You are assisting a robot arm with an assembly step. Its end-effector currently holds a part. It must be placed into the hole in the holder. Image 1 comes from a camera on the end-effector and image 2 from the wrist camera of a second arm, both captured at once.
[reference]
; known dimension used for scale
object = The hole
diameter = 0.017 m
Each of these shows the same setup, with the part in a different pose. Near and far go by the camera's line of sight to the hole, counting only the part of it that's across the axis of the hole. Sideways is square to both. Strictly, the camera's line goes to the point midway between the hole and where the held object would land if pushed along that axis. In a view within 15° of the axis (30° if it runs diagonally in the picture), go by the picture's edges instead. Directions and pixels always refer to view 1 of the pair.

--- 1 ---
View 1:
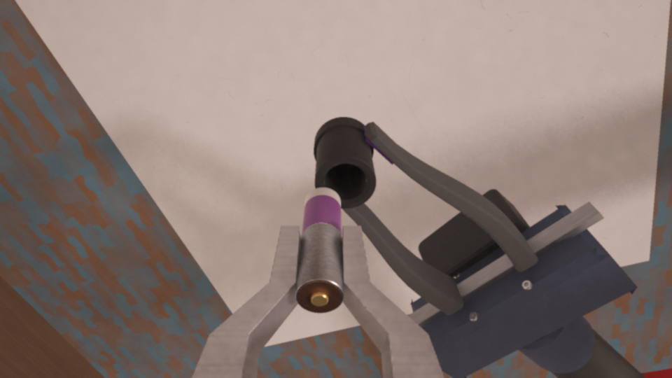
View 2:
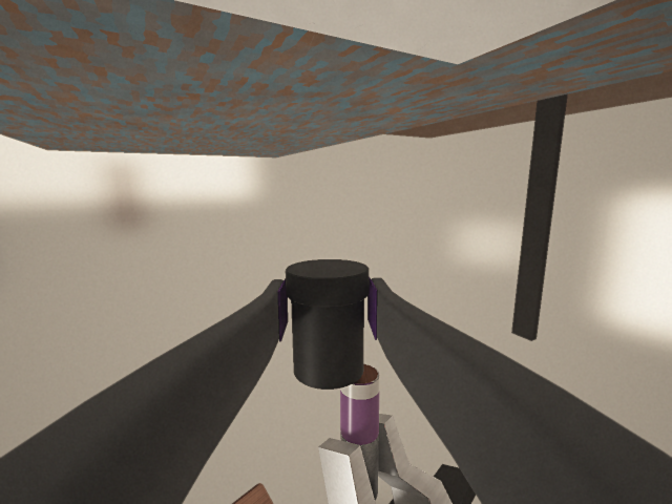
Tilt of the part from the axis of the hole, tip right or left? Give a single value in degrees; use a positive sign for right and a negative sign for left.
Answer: 0
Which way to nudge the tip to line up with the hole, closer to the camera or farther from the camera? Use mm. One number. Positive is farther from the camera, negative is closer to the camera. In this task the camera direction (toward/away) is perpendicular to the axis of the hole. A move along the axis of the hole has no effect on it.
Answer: -6.7
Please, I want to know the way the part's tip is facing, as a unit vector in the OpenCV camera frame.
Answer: [-0.01, -0.53, 0.85]

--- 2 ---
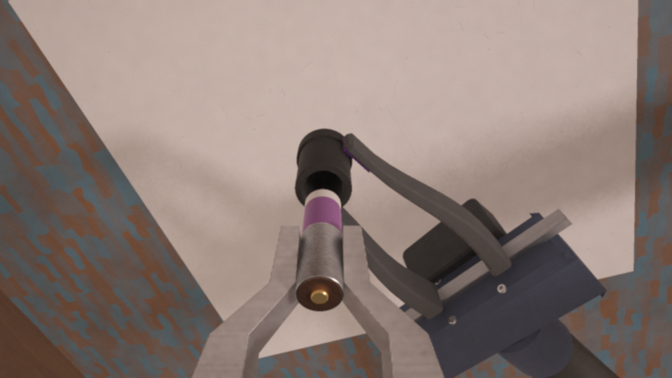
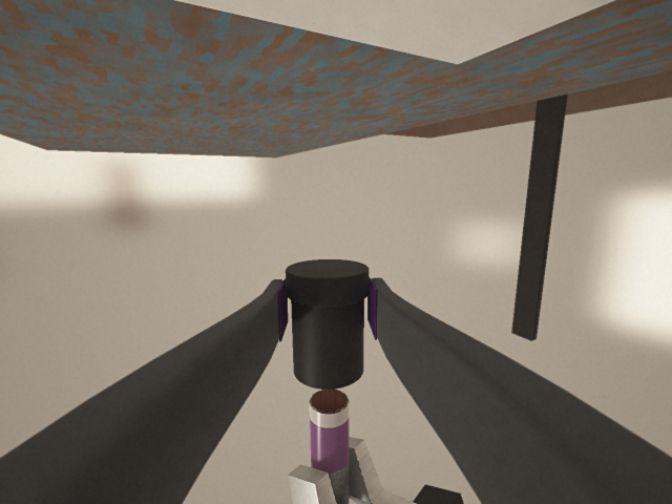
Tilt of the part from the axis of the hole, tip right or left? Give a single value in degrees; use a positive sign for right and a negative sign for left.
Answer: 0
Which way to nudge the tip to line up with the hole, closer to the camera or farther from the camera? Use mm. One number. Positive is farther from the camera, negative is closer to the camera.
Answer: 0.0
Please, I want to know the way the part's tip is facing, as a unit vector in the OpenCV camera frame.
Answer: [-0.01, -0.49, 0.87]

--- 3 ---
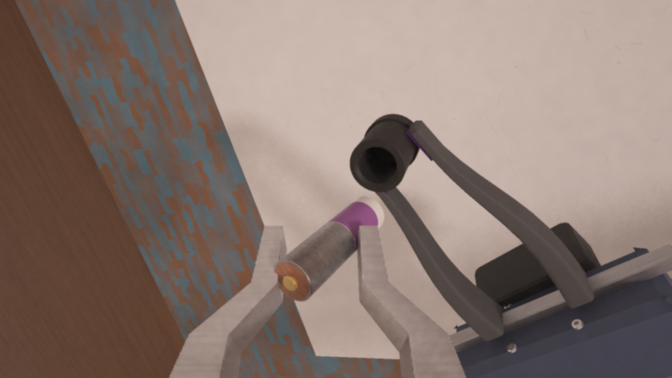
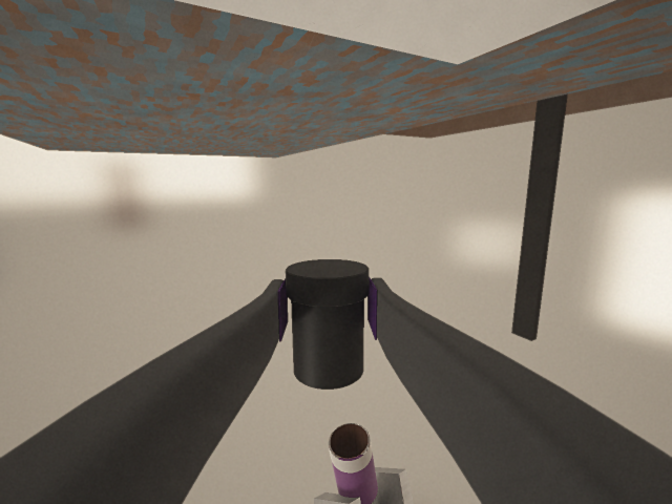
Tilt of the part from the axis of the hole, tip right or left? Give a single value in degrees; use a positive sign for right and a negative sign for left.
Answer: 11
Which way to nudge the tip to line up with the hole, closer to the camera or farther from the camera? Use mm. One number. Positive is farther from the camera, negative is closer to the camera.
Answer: -9.3
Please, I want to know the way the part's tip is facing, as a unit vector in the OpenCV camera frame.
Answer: [0.52, -0.37, 0.77]
